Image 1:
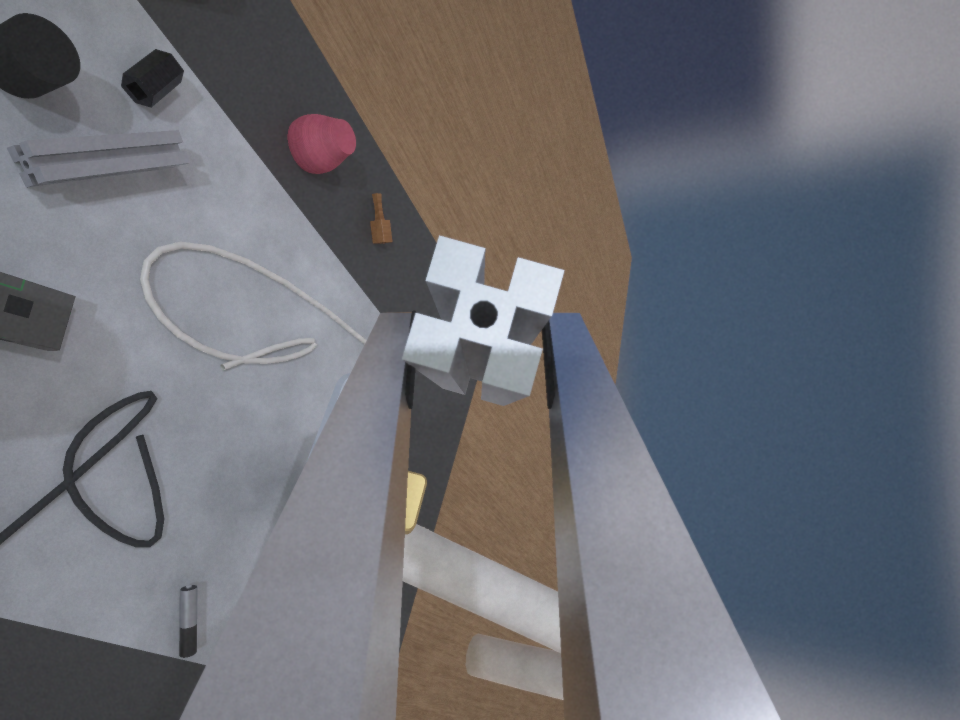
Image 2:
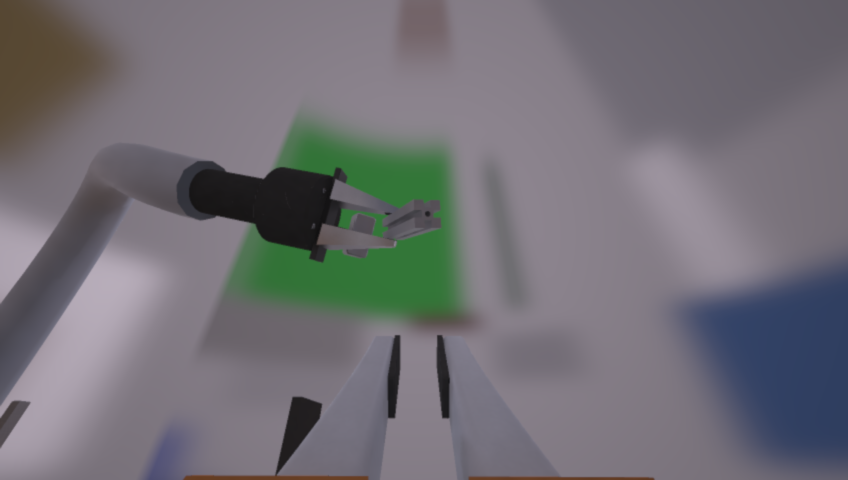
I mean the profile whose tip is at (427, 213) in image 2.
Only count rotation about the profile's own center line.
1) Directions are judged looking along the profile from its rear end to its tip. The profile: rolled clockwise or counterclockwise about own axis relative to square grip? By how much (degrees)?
16° clockwise

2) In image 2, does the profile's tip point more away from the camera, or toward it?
Toward
